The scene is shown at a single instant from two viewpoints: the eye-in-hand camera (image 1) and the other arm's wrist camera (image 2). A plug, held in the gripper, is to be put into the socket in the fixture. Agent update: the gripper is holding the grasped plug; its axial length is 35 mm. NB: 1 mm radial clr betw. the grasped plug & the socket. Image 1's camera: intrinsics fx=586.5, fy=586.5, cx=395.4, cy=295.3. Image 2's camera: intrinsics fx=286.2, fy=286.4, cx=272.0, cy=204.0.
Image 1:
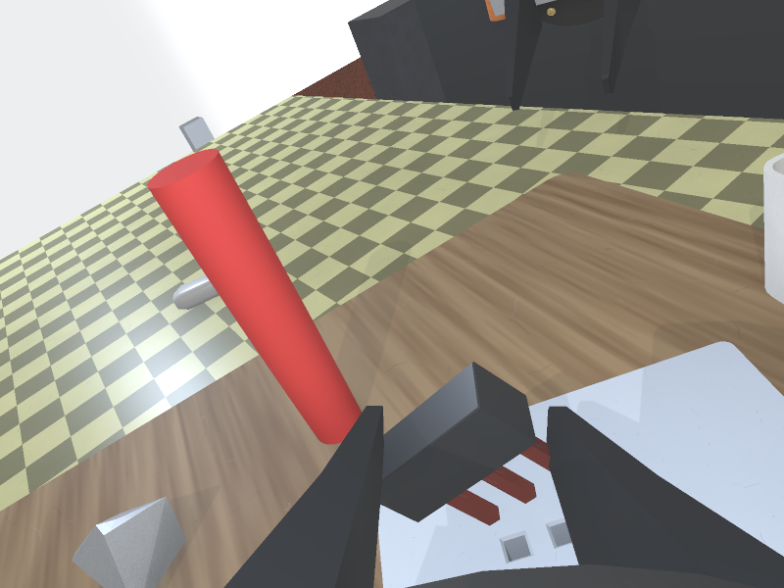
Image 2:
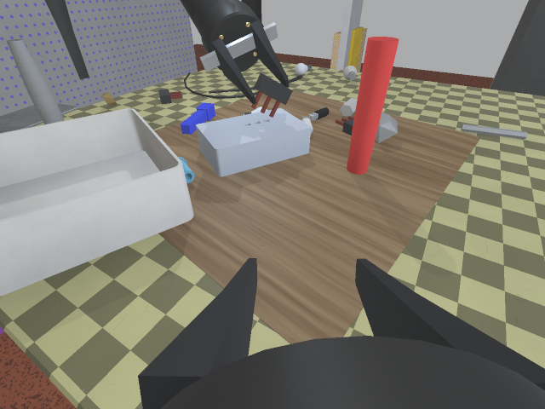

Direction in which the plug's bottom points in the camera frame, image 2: [-0.46, 0.80, 0.37]
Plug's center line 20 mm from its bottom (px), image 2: (270,95)
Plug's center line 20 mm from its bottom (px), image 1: (468,459)
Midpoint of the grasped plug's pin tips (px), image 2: (262,112)
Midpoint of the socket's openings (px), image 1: (563,531)
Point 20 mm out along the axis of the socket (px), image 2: (256,104)
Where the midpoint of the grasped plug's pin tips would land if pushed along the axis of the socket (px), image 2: (262,122)
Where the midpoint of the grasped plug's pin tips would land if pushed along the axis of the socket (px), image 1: (540,522)
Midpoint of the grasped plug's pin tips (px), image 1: (529,493)
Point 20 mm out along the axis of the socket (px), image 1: (546,482)
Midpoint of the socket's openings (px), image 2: (257,122)

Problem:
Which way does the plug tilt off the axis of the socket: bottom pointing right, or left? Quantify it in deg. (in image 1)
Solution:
30 degrees right

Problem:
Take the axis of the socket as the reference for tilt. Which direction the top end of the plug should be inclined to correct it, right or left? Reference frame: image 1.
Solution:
It should be inclined to the right.

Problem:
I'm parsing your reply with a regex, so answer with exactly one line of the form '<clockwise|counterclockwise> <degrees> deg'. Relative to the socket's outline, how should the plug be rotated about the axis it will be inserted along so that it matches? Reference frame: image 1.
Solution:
counterclockwise 8 deg

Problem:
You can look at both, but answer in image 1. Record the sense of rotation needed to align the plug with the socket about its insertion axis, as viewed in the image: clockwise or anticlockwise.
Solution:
anticlockwise

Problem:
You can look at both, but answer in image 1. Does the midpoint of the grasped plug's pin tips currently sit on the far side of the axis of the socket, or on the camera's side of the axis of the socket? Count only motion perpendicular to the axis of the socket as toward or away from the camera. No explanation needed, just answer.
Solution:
Far side

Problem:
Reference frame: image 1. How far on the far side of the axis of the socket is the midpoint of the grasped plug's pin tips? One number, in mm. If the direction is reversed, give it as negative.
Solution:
4.1
